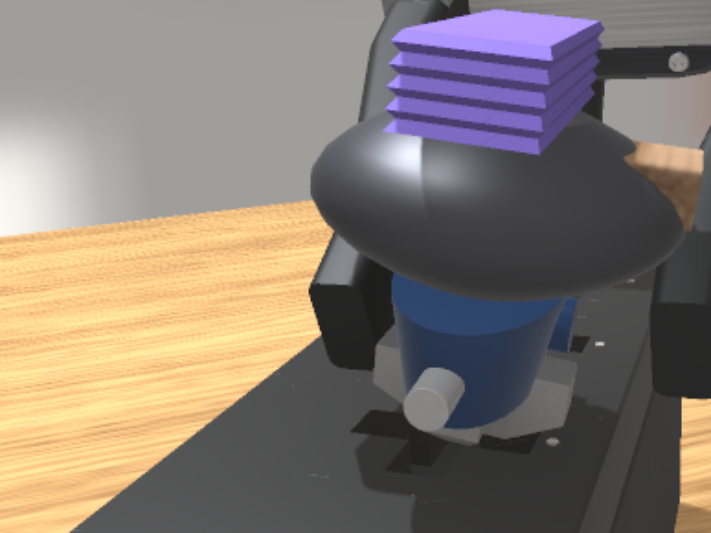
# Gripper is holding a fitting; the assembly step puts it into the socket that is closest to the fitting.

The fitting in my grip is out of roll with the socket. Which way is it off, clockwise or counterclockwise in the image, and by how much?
Counterclockwise, by 4°.

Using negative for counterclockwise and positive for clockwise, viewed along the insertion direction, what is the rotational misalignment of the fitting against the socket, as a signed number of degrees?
-4°

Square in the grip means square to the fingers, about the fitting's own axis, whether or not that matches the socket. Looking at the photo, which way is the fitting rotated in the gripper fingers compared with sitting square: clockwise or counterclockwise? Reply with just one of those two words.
counterclockwise

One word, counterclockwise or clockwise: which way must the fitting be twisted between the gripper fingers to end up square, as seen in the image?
clockwise

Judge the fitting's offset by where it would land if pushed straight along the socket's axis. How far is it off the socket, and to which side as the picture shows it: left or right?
3.9 mm to the right

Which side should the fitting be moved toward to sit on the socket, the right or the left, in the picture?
left

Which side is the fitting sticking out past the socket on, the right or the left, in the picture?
right

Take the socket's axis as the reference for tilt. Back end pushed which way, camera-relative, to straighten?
Away from the camera.

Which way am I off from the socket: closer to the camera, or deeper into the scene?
Closer to the camera.

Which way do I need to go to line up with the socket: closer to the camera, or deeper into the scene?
Deeper into the scene.

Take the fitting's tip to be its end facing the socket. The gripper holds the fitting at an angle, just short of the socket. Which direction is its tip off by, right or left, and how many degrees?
Left, 8 degrees

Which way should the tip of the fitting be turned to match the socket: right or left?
Right

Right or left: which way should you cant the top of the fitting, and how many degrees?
Left, 8 degrees
